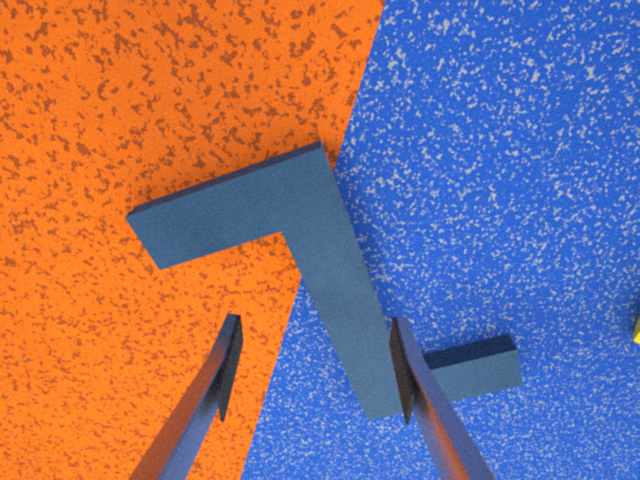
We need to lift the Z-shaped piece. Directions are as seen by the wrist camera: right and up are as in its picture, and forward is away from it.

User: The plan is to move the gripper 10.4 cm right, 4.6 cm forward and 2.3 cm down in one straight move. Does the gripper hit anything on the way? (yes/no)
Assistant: yes

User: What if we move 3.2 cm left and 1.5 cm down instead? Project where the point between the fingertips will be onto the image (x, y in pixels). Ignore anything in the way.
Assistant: (237, 365)

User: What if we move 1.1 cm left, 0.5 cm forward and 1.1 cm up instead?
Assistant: (289, 300)

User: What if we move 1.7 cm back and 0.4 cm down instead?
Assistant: (316, 351)

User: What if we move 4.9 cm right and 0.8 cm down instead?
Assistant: (438, 348)
